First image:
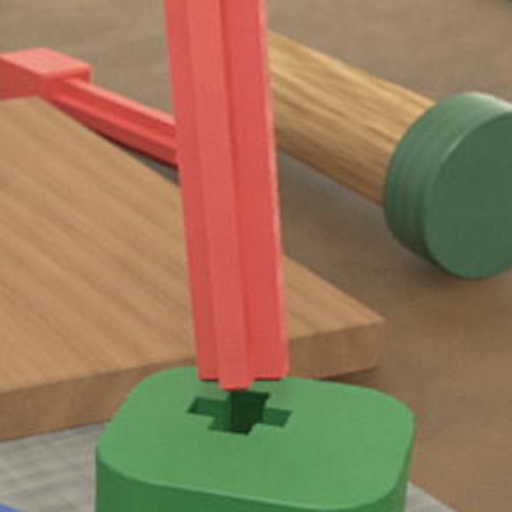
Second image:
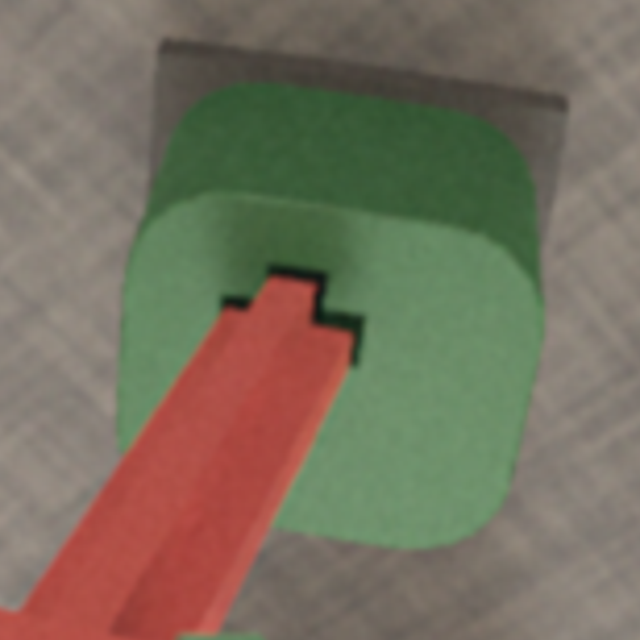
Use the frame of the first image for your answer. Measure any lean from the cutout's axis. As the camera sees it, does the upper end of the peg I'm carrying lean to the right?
No
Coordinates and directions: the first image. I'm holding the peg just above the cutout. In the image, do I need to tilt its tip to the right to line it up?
No
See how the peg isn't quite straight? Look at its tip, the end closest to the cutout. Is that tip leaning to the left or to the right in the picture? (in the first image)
Right
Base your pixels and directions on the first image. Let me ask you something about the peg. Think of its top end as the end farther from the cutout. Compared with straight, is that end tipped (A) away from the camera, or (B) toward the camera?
A
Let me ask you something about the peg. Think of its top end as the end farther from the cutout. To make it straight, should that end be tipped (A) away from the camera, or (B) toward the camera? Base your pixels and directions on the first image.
B
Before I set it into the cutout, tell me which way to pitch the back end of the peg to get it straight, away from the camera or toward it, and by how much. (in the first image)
Toward the camera by 6°
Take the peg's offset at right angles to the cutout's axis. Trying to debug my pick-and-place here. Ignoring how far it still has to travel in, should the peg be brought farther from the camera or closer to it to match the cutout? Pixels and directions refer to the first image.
Closer
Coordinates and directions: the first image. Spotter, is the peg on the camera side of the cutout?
No
